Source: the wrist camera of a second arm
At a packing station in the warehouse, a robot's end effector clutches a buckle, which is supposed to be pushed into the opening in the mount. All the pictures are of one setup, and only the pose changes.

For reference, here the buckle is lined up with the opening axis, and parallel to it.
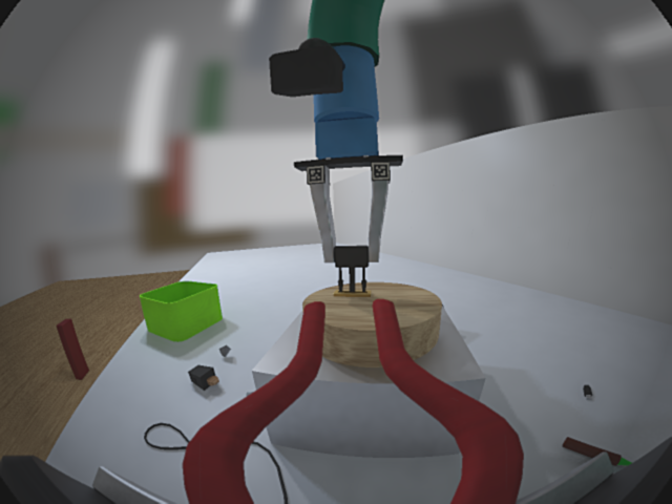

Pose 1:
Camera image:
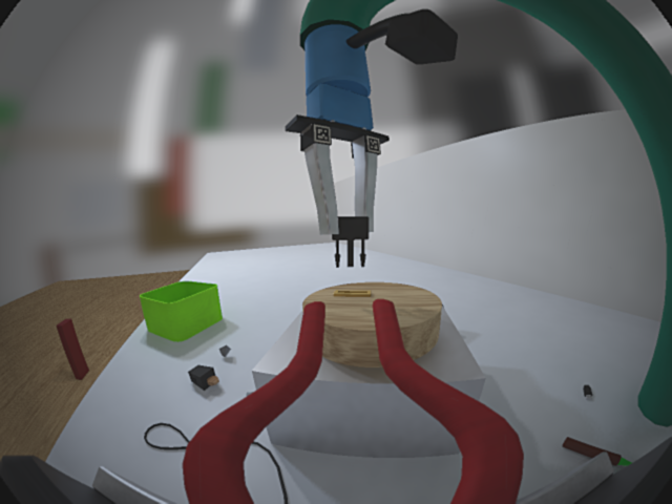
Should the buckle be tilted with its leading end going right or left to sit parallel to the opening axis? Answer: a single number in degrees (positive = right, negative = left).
2
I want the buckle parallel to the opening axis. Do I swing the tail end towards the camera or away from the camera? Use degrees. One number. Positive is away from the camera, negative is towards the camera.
5
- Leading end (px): [350, 266]
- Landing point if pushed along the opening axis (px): [350, 296]

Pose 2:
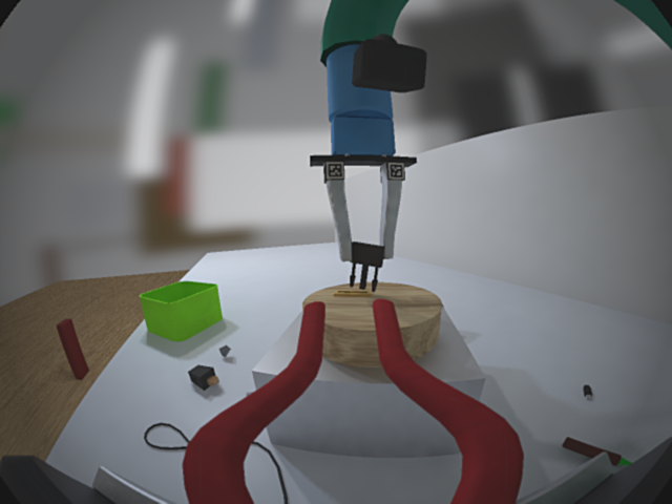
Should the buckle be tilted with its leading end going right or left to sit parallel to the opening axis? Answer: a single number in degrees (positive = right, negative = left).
8
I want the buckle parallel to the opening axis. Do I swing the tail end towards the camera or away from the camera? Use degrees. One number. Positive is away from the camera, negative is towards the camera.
3
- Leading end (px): [362, 289]
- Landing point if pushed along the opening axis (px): [362, 290]
